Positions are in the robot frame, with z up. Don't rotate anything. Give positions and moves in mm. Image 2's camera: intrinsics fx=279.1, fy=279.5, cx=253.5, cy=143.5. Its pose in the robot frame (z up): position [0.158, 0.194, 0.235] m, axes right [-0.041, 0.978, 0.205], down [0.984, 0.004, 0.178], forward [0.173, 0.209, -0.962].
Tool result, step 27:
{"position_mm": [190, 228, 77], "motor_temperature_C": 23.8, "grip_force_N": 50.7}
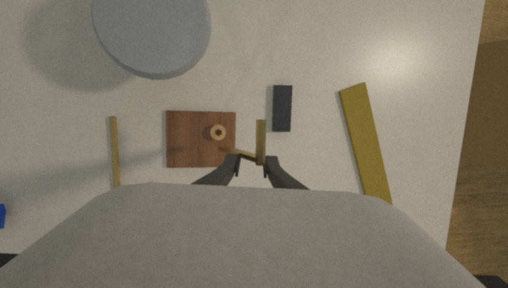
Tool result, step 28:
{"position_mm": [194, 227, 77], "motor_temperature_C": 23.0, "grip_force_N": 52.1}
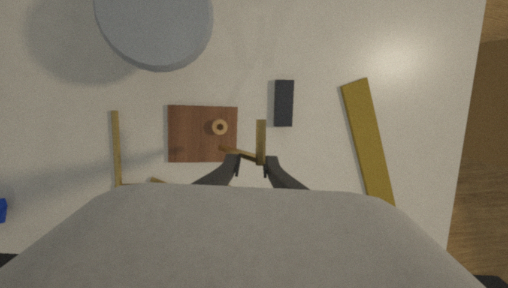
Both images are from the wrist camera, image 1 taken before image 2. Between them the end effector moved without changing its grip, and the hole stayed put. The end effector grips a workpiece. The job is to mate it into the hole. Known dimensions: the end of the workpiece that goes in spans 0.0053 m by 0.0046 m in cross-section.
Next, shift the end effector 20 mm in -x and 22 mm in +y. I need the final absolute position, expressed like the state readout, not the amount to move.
[174, 249, 77]

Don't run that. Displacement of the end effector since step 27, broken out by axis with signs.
[4, -1, 0]
